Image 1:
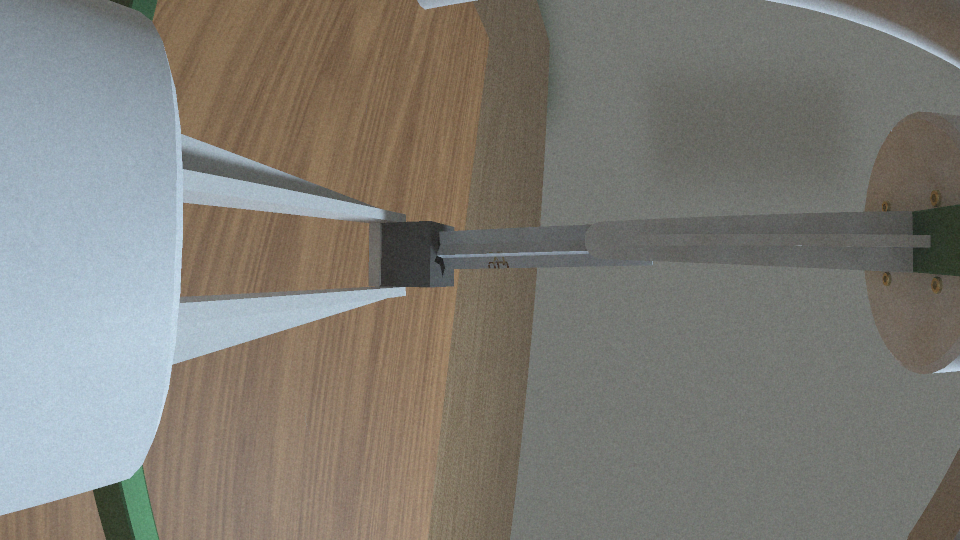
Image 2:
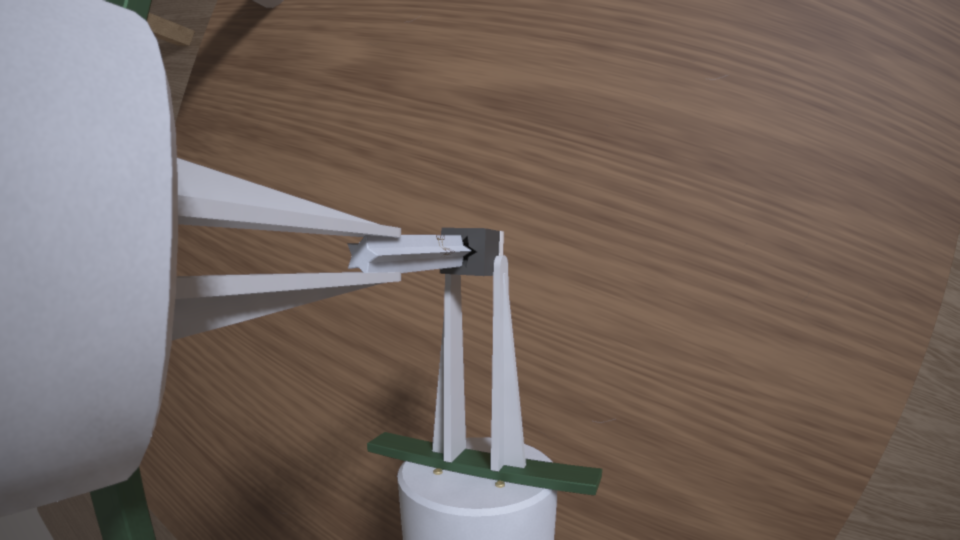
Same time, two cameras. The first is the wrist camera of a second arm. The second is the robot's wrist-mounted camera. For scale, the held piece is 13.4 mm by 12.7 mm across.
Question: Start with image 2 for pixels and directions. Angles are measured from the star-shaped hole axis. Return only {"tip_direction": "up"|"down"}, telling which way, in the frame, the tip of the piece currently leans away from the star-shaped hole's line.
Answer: {"tip_direction": "up"}
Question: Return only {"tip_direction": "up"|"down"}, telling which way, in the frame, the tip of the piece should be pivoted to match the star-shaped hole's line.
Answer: {"tip_direction": "down"}
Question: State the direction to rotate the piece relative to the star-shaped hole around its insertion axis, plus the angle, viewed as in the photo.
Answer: clockwise, 2.9°
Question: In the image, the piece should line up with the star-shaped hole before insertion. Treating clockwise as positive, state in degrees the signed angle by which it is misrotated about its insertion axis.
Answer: -2.9°
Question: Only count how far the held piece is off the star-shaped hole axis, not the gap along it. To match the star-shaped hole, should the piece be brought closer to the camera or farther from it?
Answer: Closer
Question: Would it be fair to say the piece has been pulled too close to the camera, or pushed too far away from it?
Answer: pushed
